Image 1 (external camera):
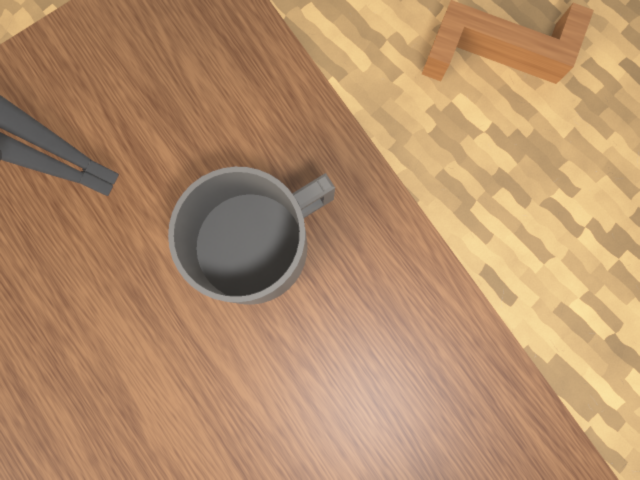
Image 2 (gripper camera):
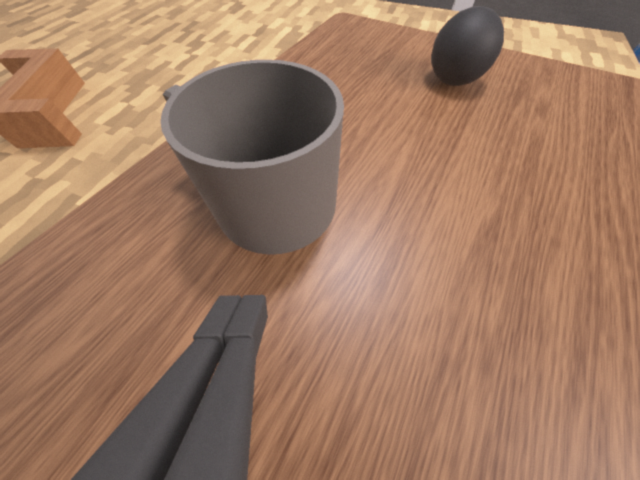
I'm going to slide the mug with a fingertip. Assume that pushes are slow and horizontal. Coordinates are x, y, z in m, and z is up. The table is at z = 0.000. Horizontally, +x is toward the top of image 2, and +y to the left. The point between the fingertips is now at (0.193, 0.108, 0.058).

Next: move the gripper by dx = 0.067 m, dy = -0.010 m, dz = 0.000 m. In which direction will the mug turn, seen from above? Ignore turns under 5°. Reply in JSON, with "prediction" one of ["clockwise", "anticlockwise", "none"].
{"prediction": "anticlockwise"}
